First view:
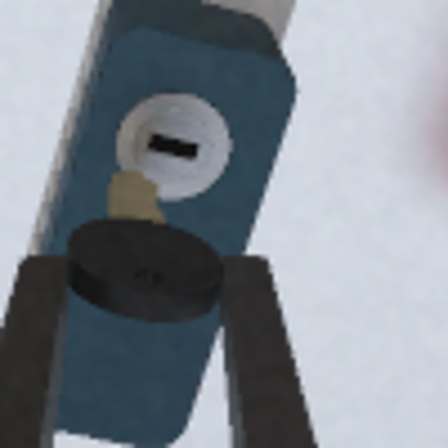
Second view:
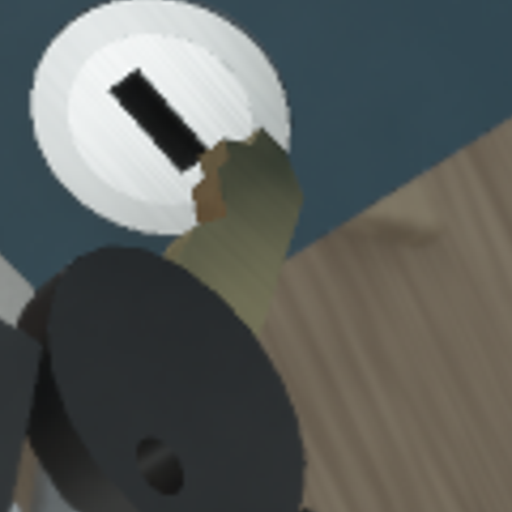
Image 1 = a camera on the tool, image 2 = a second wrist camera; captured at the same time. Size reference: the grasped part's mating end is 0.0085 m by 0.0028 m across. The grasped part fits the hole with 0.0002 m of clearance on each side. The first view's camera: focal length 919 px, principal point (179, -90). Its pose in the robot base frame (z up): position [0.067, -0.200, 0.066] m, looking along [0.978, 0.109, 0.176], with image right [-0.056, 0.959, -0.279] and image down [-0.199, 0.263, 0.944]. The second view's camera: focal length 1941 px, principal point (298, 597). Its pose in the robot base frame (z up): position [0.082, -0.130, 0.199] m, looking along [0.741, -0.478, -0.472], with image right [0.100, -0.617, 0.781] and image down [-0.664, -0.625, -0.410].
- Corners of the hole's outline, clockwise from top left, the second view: (106, 89), (137, 66), (213, 153), (182, 174)
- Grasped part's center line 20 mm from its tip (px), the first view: (140, 228)
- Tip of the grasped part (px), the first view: (135, 178)
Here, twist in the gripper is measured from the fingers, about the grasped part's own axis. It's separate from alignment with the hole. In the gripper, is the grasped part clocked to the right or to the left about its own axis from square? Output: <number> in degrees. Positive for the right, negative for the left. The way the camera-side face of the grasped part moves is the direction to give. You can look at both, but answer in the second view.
10
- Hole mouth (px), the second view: (160, 121)
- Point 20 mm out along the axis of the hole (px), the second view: (117, 259)
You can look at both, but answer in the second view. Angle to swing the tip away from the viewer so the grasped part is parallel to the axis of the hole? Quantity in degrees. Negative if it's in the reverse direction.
5
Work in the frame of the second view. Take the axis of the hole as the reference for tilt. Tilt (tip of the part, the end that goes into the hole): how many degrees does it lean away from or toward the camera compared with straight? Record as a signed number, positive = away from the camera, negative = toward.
-5°
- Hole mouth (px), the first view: (173, 146)
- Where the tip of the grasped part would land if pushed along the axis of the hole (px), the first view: (134, 171)
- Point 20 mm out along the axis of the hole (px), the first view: (179, 204)
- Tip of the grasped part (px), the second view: (260, 147)
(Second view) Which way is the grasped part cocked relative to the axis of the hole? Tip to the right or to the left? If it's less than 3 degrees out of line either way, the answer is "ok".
Right
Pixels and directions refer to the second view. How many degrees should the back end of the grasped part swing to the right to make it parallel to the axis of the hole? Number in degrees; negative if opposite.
4
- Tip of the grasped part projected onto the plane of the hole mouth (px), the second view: (264, 130)
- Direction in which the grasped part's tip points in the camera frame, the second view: [0.18, -0.70, 0.69]
